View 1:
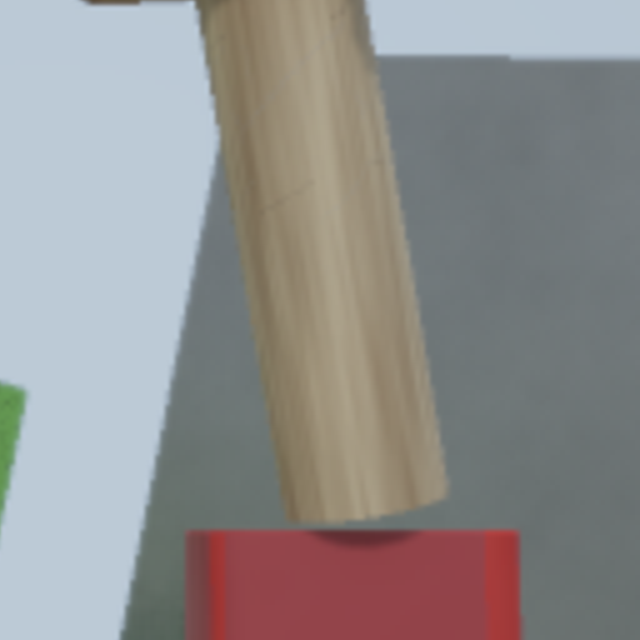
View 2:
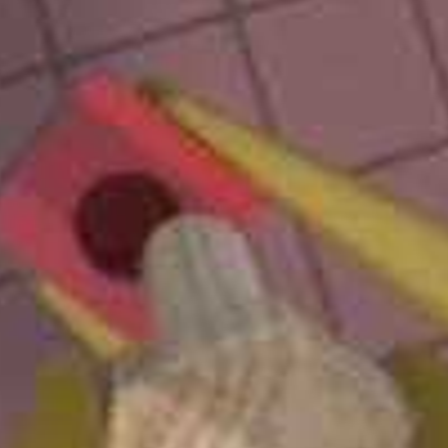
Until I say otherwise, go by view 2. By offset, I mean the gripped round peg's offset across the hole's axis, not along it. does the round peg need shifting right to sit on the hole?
no
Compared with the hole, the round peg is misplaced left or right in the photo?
Right
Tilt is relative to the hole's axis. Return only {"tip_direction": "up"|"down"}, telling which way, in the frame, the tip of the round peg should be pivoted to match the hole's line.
{"tip_direction": "down"}
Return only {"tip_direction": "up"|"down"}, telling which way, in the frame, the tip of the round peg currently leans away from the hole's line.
{"tip_direction": "up"}
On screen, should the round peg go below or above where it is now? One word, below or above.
above
